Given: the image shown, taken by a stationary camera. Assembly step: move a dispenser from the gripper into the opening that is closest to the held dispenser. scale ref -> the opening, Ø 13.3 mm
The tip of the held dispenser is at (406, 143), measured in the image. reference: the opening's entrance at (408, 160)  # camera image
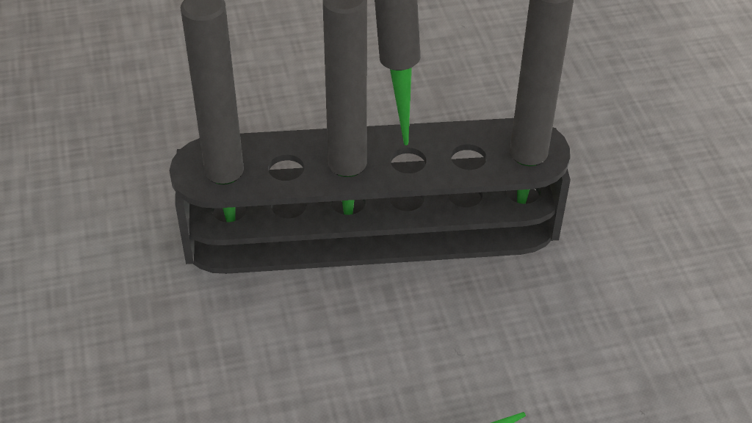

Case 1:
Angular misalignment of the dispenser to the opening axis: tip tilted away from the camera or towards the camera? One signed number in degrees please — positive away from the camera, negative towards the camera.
-6
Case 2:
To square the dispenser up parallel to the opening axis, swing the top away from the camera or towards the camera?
Towards
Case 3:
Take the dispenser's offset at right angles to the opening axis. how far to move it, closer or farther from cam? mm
closer, 4 mm
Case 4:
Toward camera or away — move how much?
4 mm toward the camera.
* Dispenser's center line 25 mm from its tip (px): (402, 88)
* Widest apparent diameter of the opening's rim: 36 px
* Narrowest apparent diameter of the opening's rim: 26 px
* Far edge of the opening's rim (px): (408, 147)
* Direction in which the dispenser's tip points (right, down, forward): [0.07, 0.74, 0.67]
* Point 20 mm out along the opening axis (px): (409, 121)
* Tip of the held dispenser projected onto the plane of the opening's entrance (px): (405, 152)
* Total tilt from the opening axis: 7°
